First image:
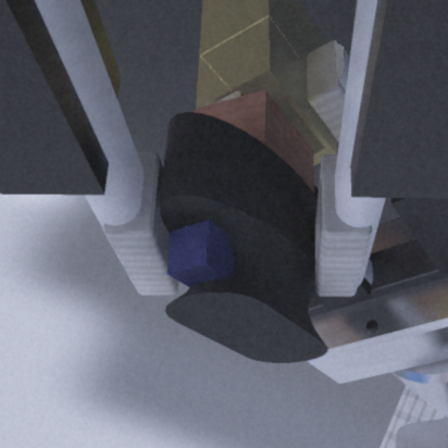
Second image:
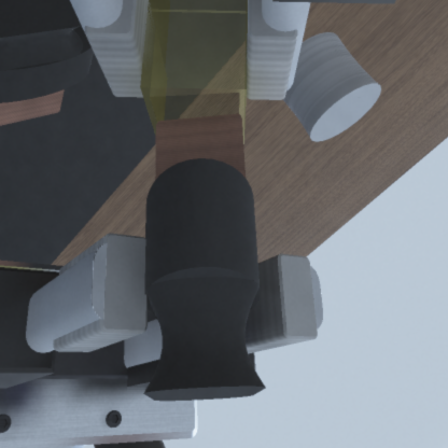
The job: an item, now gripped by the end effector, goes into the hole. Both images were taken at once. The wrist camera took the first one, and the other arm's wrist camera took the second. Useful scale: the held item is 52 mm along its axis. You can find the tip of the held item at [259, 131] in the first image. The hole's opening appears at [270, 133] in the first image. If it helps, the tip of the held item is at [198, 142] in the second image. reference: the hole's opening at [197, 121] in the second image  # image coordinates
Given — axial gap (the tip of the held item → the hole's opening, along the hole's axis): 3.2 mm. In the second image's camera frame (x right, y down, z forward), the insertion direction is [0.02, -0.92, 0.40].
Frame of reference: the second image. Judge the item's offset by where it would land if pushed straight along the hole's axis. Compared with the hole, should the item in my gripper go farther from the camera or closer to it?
It should go closer to the camera.
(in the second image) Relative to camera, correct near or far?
Near
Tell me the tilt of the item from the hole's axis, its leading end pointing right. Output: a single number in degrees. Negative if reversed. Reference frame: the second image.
-4
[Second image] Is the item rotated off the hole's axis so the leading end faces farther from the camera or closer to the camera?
farther
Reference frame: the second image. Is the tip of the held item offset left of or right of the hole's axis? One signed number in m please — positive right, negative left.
0.000
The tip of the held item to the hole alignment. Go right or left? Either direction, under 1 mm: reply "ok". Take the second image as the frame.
ok
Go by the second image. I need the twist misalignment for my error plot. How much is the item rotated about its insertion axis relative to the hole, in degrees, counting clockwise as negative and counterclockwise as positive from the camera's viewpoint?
-3°
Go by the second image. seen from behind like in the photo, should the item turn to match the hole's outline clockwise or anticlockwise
anticlockwise
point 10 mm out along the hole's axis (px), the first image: [270, 164]
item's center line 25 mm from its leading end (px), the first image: [256, 222]
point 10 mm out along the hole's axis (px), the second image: [195, 164]
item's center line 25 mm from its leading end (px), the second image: [201, 252]
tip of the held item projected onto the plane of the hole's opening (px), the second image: [199, 129]
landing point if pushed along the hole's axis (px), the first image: [259, 121]
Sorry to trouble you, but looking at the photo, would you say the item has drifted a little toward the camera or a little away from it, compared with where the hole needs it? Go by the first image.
toward
